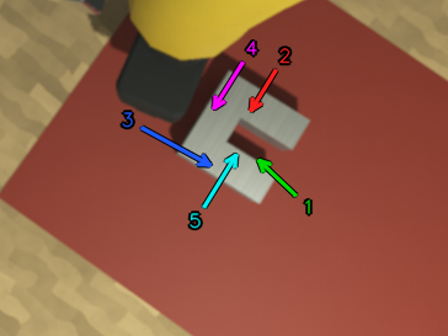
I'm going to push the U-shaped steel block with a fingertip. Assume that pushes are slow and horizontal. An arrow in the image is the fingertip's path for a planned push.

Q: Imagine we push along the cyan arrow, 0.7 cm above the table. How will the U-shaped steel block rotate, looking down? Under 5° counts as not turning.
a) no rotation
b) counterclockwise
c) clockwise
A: b
